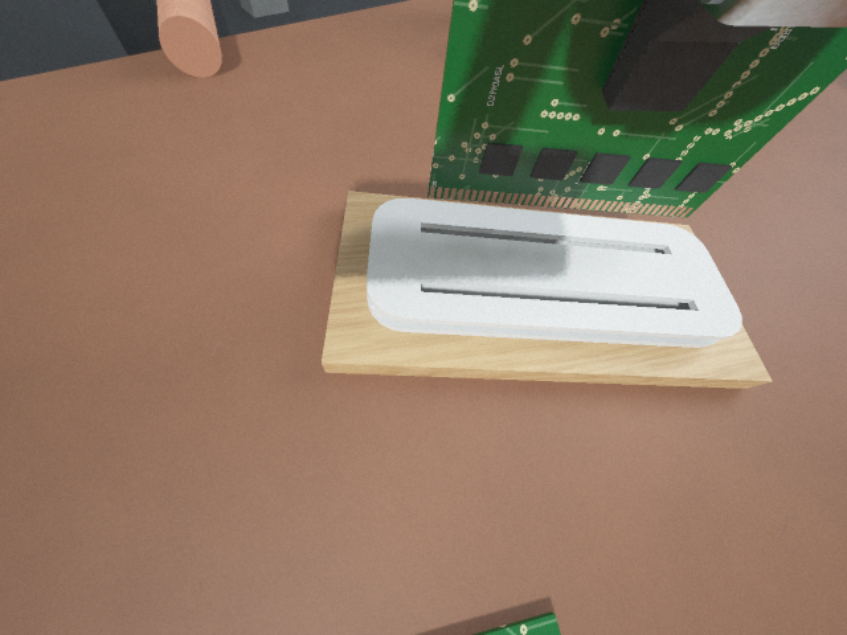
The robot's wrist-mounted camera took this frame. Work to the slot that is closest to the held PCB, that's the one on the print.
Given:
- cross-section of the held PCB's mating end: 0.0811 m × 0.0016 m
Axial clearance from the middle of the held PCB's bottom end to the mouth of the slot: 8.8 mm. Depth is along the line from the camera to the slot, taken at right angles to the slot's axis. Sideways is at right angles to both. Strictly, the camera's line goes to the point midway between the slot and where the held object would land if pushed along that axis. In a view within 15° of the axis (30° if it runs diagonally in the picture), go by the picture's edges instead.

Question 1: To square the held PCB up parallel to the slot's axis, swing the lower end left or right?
left
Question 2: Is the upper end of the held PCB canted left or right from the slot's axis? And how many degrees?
left, 2°
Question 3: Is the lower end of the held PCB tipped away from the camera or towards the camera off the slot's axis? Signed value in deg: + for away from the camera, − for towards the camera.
0
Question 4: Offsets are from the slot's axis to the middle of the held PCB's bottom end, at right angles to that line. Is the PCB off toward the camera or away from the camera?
away from the camera
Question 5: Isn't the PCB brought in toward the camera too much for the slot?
No
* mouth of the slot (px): (551, 239)
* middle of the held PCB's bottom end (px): (561, 206)
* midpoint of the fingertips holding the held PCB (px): (634, 89)
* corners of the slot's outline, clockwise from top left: (420, 222), (668, 245), (672, 254), (420, 232)
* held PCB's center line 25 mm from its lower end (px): (612, 121)
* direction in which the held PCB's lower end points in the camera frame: [-0.10, 0.49, 0.87]
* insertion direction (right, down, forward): [-0.13, 0.47, 0.87]
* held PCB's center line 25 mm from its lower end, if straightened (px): (615, 123)
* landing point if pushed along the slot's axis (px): (547, 227)
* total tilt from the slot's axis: 2°
